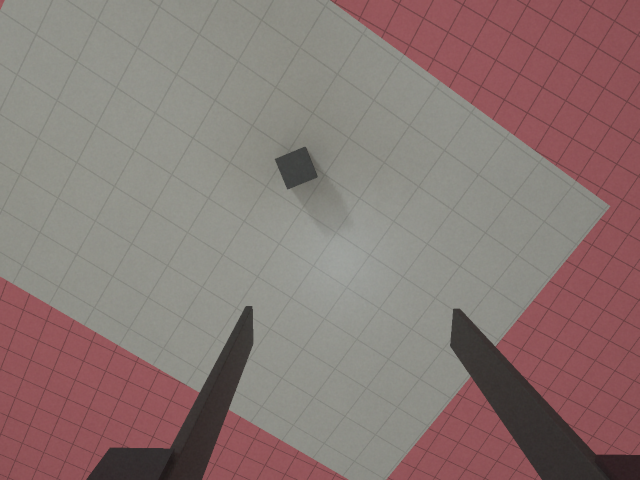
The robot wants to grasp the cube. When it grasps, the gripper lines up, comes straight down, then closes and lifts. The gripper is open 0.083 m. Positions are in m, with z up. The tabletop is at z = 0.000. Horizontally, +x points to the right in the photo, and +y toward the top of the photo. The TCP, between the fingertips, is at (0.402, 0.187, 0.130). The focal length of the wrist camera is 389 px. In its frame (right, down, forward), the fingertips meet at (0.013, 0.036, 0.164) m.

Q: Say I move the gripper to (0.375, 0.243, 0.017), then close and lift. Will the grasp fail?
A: No
